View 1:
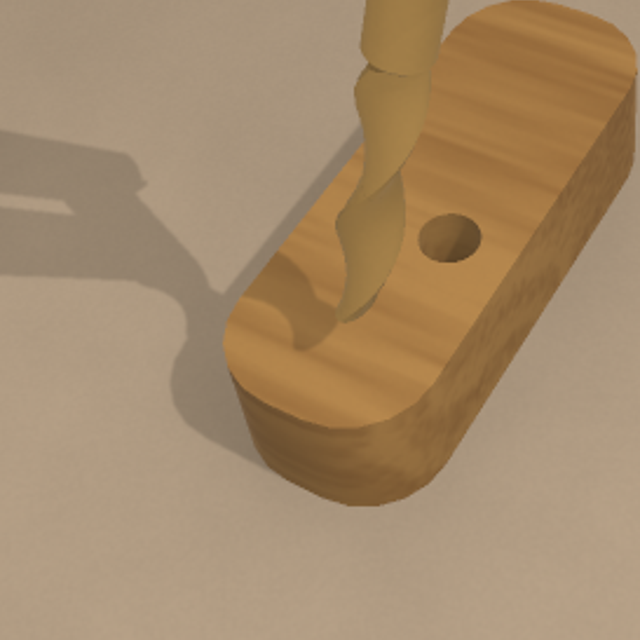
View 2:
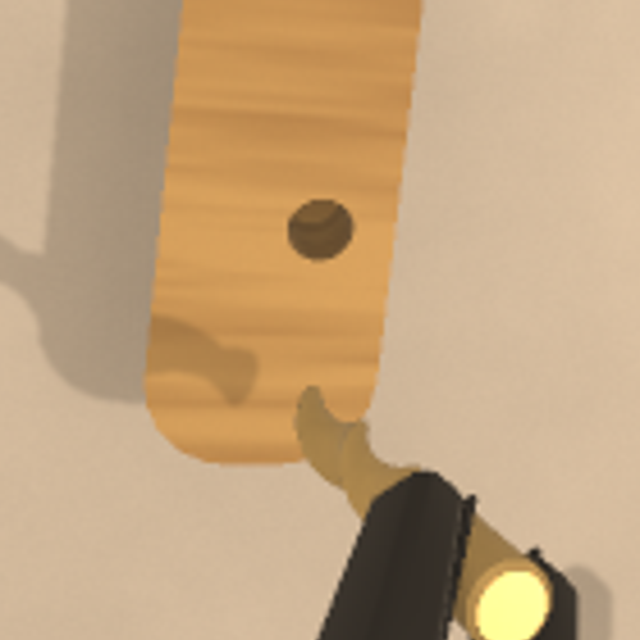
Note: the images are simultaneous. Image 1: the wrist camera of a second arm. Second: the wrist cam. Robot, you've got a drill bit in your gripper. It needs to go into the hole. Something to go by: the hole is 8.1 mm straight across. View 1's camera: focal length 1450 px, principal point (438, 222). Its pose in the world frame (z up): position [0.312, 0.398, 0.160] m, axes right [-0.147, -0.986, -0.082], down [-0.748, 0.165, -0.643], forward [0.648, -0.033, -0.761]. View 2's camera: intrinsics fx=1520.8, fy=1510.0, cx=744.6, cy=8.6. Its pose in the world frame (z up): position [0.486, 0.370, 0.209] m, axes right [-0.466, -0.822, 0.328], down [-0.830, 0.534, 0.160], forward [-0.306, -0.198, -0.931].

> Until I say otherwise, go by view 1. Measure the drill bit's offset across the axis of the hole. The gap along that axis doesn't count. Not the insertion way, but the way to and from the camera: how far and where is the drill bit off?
16.0 mm too close to the camera

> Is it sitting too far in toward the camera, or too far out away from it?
Too far in toward the camera

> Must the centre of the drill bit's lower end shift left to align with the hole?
no

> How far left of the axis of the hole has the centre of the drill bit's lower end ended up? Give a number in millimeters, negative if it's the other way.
+12.1

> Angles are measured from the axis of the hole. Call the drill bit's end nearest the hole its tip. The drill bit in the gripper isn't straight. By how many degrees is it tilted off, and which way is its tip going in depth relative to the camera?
2°, tip toward the camera

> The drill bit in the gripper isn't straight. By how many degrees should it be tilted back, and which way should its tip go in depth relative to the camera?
2°, tip away from the camera
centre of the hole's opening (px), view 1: (449, 238)
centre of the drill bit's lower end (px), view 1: (357, 301)
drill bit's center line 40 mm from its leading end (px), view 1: (403, 26)
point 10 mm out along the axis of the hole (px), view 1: (443, 185)
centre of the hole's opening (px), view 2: (320, 229)
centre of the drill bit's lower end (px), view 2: (310, 416)
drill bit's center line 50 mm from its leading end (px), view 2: (446, 546)
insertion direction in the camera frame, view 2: [-0.33, -0.16, 0.93]
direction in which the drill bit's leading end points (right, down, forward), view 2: [-0.50, -0.01, 0.87]
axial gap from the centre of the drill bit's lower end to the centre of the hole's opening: 10.7 mm
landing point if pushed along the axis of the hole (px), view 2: (304, 381)
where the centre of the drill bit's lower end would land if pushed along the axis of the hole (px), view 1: (368, 355)

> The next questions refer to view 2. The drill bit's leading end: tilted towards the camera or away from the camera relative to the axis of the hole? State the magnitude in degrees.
away, 7°

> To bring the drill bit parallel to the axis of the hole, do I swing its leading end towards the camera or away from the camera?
towards

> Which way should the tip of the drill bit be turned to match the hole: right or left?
Right

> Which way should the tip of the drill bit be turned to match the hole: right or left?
Right
